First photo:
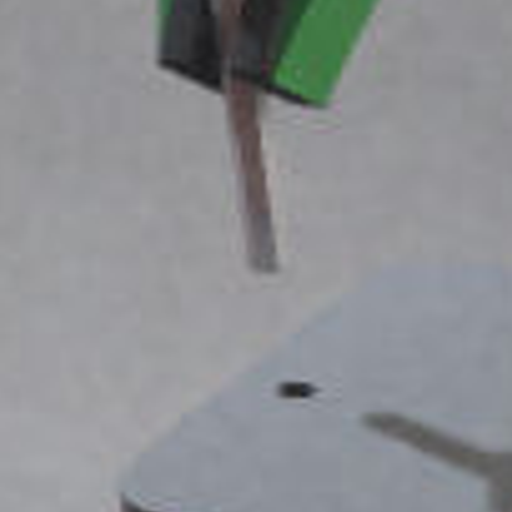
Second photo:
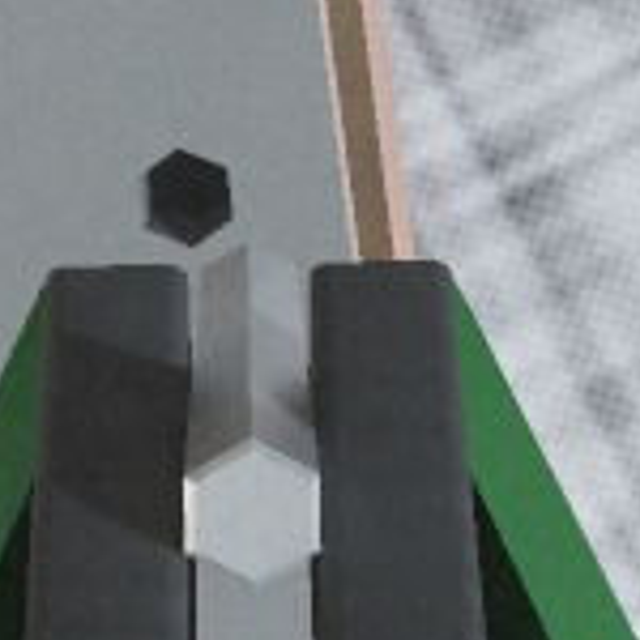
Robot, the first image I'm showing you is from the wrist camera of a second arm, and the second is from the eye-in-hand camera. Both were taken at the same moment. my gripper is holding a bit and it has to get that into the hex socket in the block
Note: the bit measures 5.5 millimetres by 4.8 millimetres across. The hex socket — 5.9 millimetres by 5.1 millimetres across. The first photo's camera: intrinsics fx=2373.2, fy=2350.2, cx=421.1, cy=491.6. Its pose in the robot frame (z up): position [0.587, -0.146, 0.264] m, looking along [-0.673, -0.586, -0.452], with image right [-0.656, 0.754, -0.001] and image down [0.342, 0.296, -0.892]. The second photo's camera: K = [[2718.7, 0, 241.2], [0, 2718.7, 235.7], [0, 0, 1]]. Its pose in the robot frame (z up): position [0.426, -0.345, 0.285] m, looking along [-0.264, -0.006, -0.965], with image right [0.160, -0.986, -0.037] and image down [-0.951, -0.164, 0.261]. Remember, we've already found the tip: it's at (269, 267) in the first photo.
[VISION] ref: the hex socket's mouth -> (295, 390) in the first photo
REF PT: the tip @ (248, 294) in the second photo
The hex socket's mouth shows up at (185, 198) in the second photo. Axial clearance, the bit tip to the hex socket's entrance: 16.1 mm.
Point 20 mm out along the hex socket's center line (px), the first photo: (291, 246)
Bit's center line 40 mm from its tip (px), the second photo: (252, 493)
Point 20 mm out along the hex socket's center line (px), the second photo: (162, 299)
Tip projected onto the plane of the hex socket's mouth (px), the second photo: (258, 213)
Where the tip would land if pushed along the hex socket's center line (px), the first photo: (273, 381)
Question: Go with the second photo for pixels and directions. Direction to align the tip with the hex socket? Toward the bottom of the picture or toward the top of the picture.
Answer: Up
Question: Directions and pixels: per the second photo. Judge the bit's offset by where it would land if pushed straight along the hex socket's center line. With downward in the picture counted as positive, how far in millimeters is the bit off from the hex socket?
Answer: +0.8 mm
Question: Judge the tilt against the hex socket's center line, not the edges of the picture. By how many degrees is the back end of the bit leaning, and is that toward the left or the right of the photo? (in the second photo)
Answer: 2°, toward the right.
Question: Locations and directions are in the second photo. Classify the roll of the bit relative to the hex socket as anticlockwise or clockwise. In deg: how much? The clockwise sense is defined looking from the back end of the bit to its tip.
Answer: Clockwise, 7°
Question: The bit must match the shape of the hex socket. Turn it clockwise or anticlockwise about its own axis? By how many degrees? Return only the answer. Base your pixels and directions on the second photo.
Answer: Anticlockwise, 7°
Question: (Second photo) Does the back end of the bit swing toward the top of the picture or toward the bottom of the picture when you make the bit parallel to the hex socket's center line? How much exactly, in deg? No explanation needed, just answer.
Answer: Down, 6°
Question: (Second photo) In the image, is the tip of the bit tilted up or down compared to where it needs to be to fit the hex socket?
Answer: down
